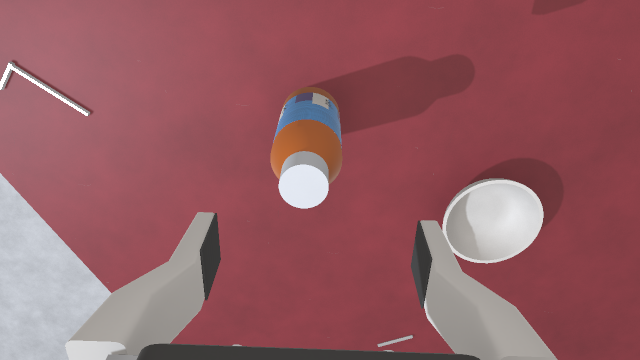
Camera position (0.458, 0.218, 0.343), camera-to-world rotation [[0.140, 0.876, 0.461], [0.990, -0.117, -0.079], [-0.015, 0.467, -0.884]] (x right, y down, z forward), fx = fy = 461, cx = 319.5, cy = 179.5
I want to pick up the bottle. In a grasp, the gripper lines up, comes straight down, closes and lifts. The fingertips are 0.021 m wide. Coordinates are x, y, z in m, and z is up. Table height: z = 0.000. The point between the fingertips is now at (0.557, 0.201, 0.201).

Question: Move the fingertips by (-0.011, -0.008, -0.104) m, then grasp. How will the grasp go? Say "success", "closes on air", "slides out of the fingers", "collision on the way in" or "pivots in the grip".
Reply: closes on air

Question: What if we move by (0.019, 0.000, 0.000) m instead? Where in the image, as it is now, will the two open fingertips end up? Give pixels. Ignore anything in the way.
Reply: (231, 275) and (416, 282)

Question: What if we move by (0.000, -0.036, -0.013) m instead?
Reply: (138, 227) and (318, 234)

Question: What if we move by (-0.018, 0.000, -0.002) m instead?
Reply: (208, 193) and (410, 201)

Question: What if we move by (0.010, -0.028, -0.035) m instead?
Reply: (180, 217) and (340, 223)

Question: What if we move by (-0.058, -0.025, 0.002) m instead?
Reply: (97, 97) and (328, 106)

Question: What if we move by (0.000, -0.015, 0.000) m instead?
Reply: (179, 241) and (373, 248)

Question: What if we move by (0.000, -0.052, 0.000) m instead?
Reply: (87, 251) and (277, 258)

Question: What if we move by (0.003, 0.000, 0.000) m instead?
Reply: (221, 243) and (414, 250)
